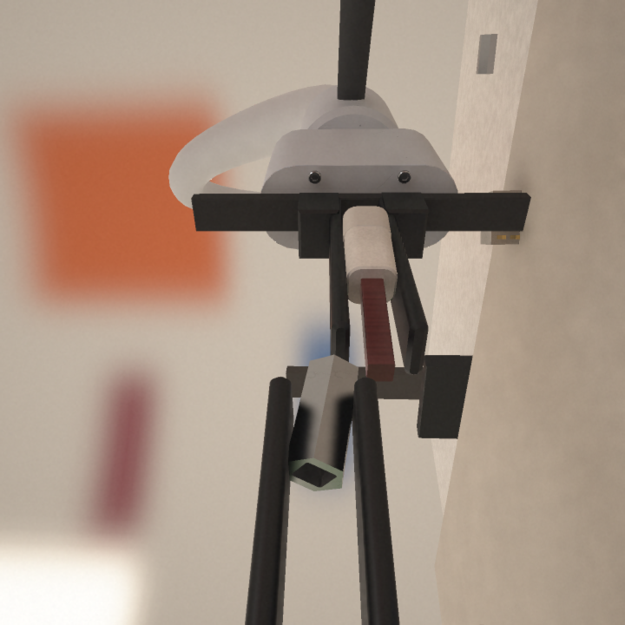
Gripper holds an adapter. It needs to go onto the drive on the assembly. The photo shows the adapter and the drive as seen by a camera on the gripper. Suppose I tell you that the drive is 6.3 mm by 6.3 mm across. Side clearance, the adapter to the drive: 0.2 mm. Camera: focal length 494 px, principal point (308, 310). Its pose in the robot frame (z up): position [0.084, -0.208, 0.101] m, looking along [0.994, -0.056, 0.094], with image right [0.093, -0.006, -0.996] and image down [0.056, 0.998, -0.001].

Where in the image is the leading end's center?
(333, 372)
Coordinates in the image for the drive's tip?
(380, 373)
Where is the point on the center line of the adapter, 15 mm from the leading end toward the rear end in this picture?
(323, 427)
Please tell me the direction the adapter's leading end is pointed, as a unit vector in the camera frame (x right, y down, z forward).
[0.18, -0.67, 0.72]
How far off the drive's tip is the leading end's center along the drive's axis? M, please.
0.0025 m
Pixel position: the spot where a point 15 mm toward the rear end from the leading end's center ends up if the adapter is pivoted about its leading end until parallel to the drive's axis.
(334, 428)
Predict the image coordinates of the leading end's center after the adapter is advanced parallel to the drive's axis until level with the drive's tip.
(333, 363)
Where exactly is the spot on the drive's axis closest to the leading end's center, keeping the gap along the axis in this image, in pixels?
(381, 381)
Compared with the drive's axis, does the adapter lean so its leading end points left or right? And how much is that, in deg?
9 deg right
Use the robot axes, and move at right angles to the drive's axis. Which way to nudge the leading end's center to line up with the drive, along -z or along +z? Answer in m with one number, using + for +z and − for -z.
-0.0109
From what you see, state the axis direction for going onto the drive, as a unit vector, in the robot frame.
[0.69, -0.72, 0.05]
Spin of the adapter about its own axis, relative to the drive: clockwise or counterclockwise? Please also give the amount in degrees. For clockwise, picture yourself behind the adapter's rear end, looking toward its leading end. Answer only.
30 deg clockwise
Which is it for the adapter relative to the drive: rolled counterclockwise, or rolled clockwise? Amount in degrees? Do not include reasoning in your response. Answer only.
30 deg clockwise
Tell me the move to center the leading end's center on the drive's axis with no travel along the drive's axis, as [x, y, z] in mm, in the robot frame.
[3.0, 2.2, -10.9]
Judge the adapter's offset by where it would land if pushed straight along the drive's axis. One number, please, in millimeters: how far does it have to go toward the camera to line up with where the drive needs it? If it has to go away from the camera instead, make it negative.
-4.2 mm
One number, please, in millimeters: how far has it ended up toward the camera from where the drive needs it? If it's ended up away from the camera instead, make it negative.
+4.2 mm
